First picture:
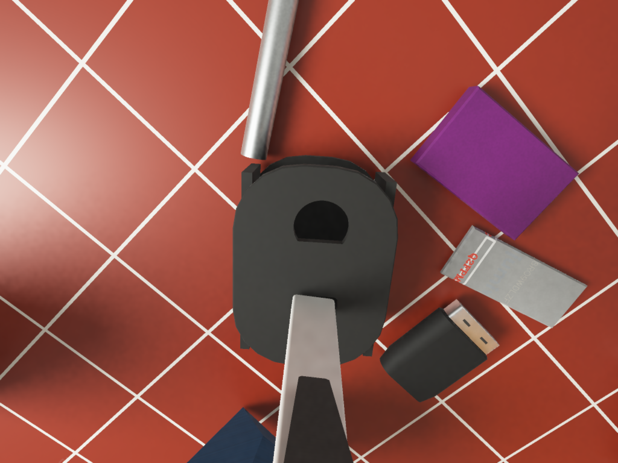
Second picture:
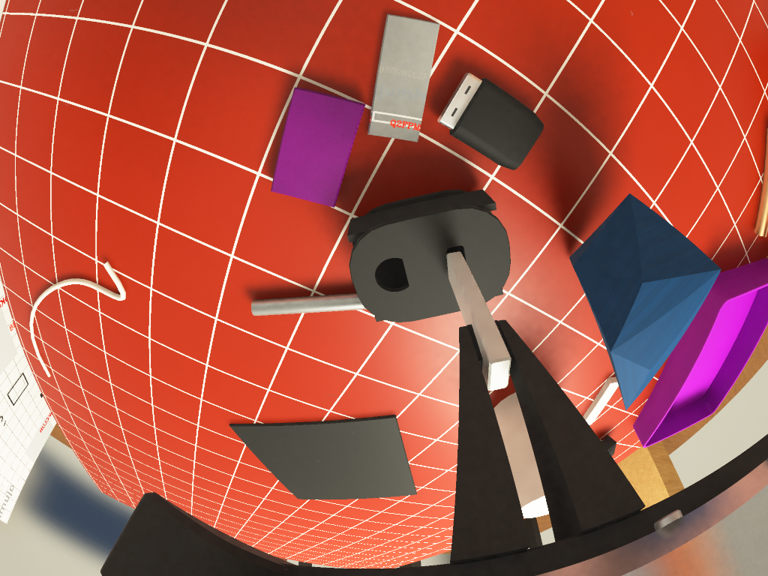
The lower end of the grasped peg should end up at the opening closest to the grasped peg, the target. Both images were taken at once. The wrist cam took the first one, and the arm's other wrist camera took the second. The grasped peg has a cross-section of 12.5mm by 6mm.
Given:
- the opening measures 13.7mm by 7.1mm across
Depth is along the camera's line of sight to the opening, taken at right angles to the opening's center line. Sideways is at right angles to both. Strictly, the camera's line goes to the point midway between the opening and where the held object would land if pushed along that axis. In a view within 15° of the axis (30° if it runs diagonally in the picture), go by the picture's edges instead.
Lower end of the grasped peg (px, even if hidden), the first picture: x=312, y=304
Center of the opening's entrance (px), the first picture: x=315, y=306
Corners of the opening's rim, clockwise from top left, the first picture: x=293, y=294, x=338, y=297, x=336, y=318, x=292, y=315
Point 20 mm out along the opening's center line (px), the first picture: x=315, y=346
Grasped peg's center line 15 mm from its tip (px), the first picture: x=312, y=334
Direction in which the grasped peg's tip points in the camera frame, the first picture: [0.02, -0.34, 0.94]
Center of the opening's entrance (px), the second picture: x=457, y=261
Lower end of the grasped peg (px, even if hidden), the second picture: x=454, y=265
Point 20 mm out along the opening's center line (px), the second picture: x=468, y=289
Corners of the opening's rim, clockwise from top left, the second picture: x=446, y=248, x=463, y=244, x=467, y=274, x=451, y=277
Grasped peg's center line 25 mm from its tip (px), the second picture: x=470, y=302
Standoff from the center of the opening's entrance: 1.2 mm
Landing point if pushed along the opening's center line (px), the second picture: x=454, y=264
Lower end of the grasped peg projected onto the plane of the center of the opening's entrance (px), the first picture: x=312, y=302

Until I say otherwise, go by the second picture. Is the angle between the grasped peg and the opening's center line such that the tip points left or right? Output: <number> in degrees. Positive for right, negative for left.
-1

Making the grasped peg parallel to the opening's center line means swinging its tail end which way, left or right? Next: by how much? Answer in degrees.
Left, 1°

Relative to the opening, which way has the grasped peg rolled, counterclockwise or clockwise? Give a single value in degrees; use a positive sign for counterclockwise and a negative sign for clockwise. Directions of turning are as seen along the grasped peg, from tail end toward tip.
-4

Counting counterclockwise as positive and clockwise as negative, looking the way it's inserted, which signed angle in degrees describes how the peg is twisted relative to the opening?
-4°

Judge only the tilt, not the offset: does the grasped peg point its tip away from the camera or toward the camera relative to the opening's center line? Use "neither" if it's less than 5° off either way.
neither

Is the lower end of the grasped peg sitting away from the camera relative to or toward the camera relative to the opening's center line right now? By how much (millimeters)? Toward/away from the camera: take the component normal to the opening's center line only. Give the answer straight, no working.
Away, 0.5 mm
